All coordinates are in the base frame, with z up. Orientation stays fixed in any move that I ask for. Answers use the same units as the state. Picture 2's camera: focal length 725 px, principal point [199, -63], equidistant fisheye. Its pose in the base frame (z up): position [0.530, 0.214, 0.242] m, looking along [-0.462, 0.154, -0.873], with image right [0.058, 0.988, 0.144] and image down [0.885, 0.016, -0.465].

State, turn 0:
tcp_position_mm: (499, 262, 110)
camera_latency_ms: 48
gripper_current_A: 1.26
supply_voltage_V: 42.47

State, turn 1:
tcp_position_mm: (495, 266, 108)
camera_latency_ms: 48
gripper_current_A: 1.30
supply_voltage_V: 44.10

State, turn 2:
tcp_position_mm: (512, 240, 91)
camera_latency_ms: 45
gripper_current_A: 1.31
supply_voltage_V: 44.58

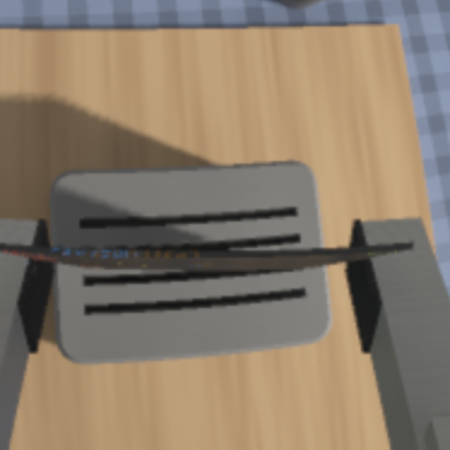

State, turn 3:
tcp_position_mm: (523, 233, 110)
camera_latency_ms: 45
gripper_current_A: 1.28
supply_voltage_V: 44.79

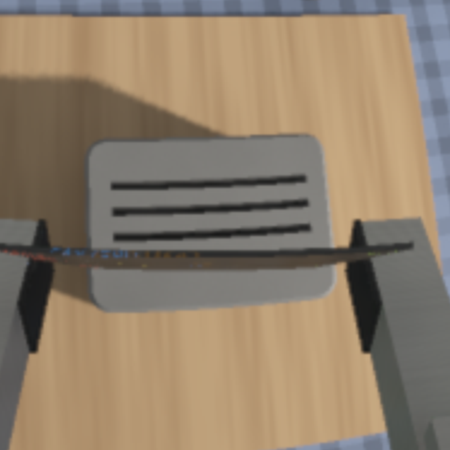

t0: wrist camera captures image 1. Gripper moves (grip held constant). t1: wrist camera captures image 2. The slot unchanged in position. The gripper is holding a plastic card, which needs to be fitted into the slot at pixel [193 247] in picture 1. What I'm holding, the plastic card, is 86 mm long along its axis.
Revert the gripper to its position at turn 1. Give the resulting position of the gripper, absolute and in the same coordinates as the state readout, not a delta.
(495, 266, 108)
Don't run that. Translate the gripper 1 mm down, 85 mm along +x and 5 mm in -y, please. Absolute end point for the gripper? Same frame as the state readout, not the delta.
(608, 228, 109)
